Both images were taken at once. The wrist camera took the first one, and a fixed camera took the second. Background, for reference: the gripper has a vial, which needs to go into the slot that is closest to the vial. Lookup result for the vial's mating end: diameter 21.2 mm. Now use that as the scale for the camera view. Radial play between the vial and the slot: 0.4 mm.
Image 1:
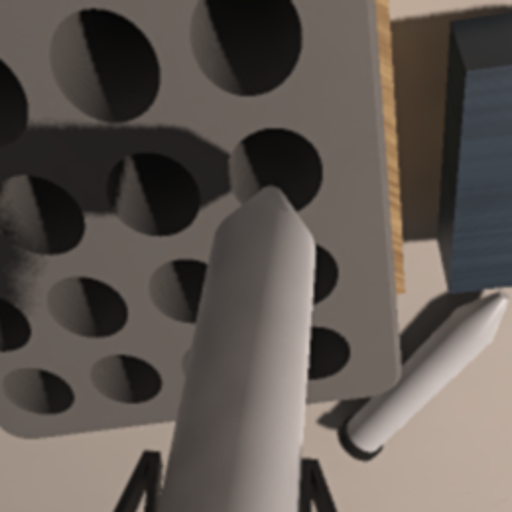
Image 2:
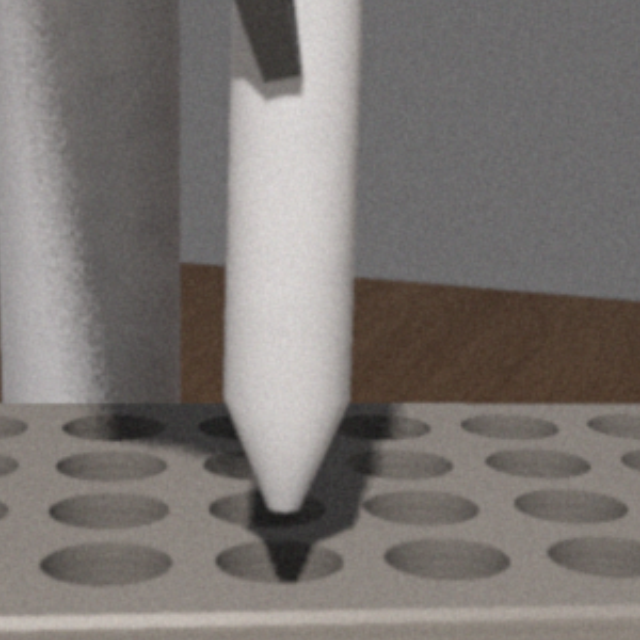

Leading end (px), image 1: (271, 197)
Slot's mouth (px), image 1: (275, 174)
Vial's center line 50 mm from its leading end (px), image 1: (249, 360)
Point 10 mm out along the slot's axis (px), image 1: (275, 200)
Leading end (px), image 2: (283, 507)
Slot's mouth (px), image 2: (279, 561)
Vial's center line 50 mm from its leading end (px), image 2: (291, 214)
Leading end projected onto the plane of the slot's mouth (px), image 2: (282, 559)
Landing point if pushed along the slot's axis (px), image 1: (271, 173)
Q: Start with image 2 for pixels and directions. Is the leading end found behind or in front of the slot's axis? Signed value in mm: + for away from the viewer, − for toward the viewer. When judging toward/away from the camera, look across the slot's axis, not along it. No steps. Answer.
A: 1
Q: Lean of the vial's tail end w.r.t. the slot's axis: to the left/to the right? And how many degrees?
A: 0°
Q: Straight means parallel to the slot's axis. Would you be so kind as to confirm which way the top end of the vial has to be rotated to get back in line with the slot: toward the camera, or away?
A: Toward
